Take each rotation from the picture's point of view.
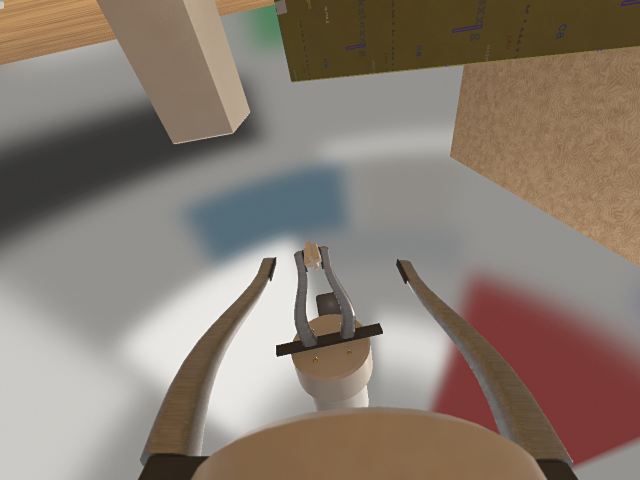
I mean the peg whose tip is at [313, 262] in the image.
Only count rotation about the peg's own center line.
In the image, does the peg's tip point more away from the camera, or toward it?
toward

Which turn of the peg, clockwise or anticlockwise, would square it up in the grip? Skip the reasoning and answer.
clockwise
